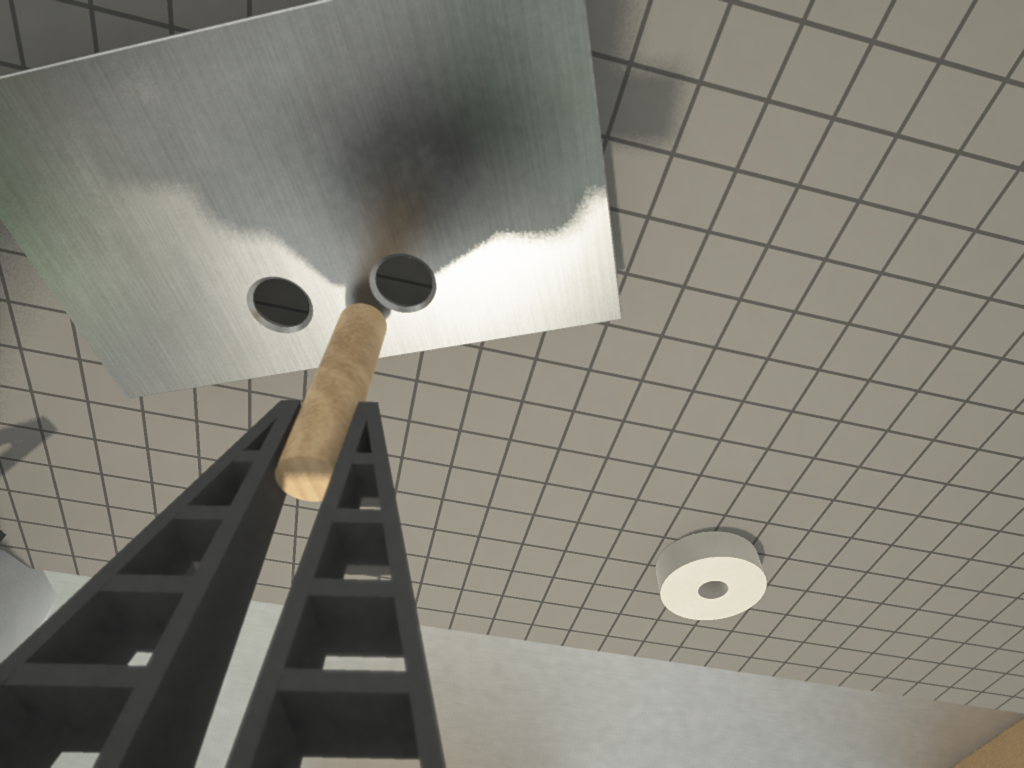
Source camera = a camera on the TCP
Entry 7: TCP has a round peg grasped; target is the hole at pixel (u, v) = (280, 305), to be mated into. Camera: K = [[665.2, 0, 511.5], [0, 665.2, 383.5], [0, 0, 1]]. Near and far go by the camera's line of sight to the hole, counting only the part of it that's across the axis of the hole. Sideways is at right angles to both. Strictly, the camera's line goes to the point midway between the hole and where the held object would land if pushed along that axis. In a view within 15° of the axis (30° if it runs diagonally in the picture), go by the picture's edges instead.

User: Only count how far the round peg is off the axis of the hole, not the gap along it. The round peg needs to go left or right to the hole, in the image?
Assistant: Left

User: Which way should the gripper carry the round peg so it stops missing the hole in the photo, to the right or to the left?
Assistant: It should carry it to the left.
